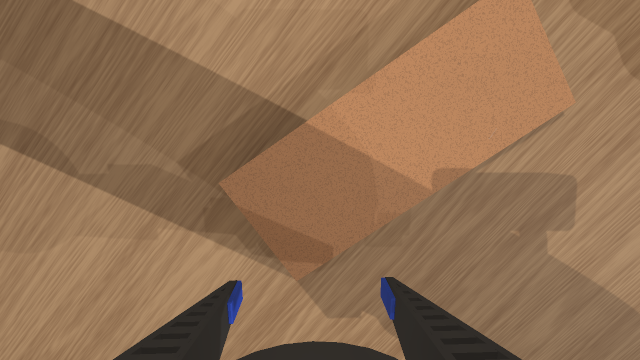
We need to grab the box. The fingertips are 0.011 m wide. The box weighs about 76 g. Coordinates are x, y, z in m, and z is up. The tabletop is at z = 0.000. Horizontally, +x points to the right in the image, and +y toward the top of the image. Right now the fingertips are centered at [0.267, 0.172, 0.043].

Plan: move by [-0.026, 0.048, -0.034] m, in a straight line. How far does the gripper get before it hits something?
About 0.040 m

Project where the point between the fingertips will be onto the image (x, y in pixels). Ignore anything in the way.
[268, 184]

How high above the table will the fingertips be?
0.009 m

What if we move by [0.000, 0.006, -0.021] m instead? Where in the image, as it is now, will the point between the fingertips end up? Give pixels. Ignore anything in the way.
[311, 256]

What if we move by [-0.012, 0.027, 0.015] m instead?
[285, 256]
